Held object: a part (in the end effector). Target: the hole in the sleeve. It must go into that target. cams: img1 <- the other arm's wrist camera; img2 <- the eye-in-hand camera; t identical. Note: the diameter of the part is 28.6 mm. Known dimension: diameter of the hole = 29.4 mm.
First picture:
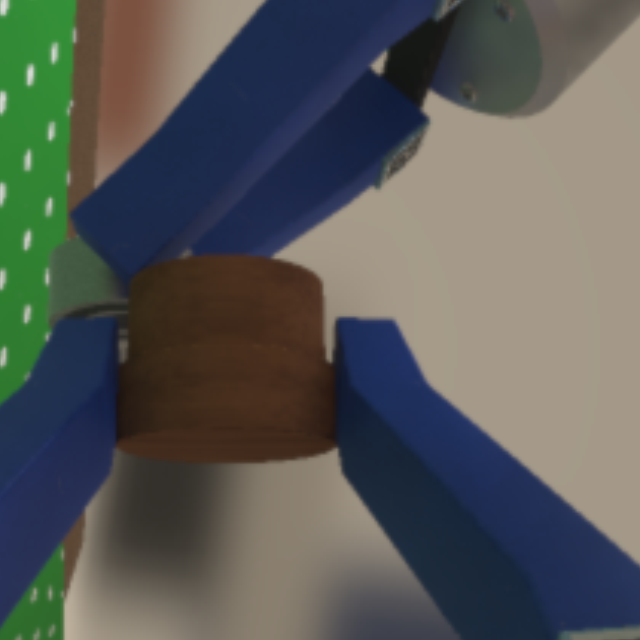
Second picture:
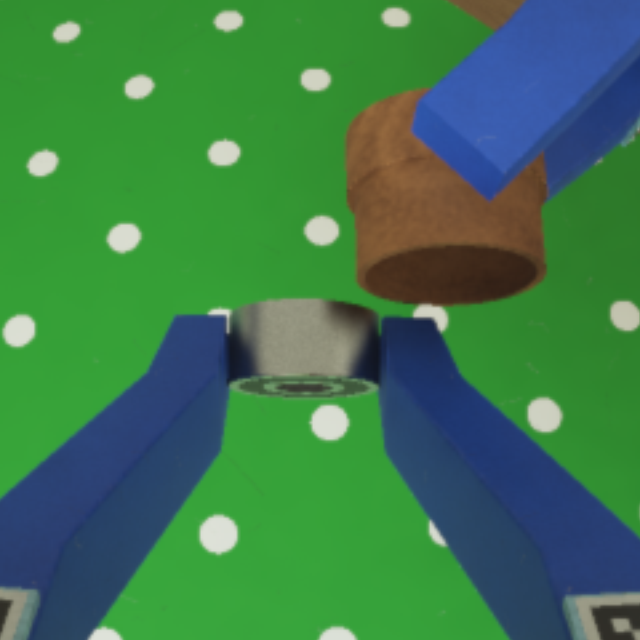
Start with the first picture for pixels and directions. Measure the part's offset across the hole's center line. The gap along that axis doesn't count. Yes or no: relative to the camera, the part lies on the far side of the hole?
Yes
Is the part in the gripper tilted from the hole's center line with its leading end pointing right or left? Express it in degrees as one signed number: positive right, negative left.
+3
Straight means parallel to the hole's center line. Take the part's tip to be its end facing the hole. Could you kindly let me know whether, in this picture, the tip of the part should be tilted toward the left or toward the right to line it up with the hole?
The tip should be tilted toward the left.
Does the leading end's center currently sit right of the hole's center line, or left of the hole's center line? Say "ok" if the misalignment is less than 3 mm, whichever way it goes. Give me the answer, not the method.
Left
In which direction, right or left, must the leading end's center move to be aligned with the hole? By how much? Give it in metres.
0.018 m right
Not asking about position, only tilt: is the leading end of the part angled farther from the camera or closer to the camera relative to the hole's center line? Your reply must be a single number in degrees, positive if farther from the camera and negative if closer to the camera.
0
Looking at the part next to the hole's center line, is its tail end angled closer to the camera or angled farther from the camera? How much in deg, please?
0°
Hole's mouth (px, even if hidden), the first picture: (226, 288)
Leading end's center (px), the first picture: (122, 322)
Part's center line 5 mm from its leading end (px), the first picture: (121, 298)
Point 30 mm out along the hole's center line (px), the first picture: (226, 129)
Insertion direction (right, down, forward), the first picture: [0.00, 0.96, -0.26]
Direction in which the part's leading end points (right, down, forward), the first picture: [0.05, 0.96, -0.26]
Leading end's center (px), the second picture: (304, 318)
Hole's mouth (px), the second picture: (451, 277)
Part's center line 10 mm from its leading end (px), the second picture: (304, 370)
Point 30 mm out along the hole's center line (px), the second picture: (457, 455)
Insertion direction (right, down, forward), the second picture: [0.01, -0.97, 0.24]
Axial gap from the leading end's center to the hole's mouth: 0.002 m
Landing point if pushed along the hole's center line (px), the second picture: (304, 310)
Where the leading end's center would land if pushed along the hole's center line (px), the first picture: (122, 330)
